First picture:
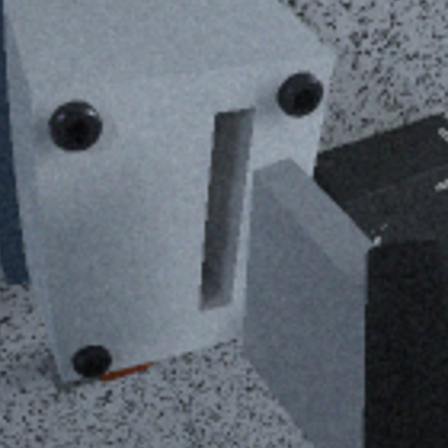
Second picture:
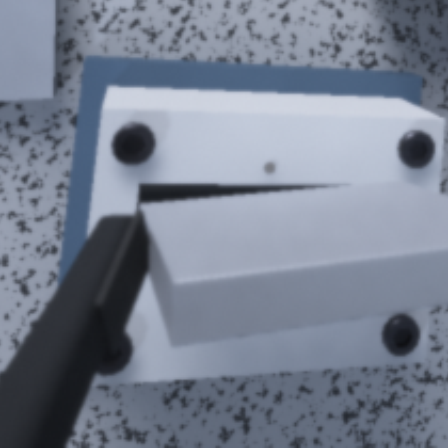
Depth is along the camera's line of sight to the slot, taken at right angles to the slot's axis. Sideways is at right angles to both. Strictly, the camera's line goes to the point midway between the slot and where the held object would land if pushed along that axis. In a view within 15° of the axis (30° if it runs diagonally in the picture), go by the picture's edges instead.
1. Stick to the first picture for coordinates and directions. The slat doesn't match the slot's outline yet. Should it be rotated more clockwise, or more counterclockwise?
It should be rotated more clockwise.

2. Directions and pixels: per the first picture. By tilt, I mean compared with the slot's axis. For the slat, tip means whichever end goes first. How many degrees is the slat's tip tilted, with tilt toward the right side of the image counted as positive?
-5°

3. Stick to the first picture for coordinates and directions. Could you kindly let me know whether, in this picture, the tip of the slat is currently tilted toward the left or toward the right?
The tip is tilted toward the left.

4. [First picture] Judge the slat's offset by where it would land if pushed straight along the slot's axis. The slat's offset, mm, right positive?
1 mm

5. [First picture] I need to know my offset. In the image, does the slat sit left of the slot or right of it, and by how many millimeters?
Right of it, 1 mm

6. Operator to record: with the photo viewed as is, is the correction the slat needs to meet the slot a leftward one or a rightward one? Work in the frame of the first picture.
Leftward

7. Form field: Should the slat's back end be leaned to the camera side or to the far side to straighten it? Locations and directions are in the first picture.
The back end should be leaned 5° to the camera side.

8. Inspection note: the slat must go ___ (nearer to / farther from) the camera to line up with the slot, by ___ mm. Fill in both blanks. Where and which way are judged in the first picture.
Nearer to, 1 mm

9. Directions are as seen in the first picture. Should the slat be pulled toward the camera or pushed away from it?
pulled
